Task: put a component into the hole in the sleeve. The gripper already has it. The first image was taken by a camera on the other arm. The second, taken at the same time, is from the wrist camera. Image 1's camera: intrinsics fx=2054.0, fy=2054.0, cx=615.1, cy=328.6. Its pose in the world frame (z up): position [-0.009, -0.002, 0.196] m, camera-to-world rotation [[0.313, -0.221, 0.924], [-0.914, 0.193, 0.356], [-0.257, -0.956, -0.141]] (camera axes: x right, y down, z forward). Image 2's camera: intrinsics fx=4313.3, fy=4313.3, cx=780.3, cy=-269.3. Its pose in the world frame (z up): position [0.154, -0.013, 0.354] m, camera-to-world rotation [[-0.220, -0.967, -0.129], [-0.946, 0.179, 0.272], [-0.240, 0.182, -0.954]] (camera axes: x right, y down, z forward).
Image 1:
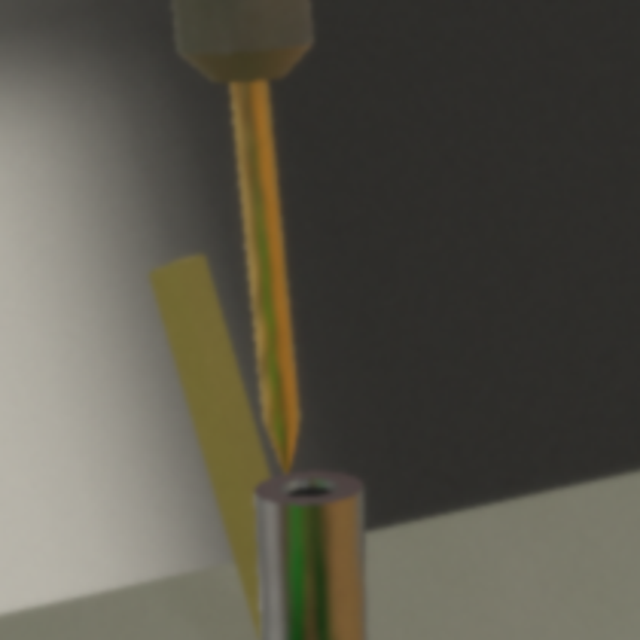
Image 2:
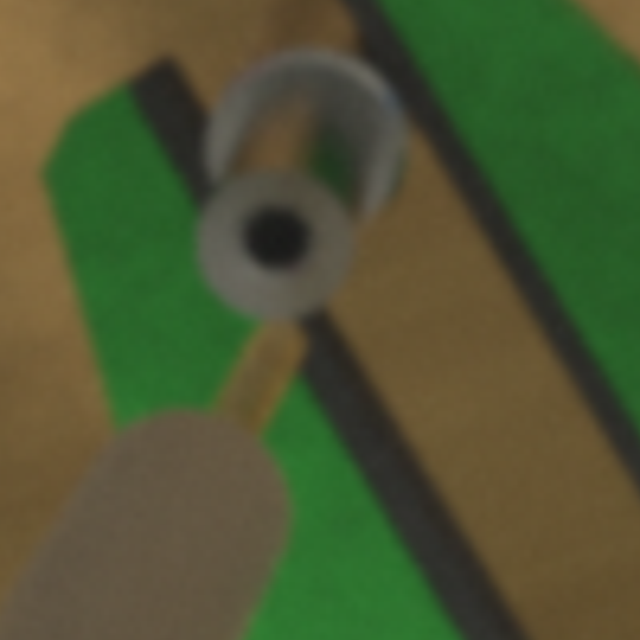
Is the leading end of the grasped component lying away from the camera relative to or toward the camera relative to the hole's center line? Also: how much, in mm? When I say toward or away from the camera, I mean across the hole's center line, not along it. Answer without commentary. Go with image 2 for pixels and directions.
2.8 mm away

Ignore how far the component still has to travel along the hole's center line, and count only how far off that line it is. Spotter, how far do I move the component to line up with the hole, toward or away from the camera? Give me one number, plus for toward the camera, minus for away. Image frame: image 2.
+2.8 mm

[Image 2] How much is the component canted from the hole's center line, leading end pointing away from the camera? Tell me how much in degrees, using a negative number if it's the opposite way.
-1

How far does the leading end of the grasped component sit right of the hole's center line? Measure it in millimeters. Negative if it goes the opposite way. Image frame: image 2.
1.8

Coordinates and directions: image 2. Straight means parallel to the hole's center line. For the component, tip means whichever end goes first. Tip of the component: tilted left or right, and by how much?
Right by 4°

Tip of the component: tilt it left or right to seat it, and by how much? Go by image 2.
Left by 4°
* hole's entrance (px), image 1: (309, 487)
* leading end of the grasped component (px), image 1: (286, 473)
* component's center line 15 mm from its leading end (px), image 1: (265, 247)
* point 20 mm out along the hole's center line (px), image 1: (298, 194)
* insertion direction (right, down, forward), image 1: [0.00, 0.97, 0.24]
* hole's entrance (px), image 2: (275, 243)
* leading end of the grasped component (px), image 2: (290, 322)
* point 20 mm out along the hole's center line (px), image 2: (233, 363)
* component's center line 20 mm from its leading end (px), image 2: (218, 453)
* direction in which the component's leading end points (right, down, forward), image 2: [0.04, -0.14, 0.99]
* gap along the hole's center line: 2.1 mm
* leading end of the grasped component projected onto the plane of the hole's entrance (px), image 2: (294, 310)
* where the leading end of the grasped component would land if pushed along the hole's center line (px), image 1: (288, 503)
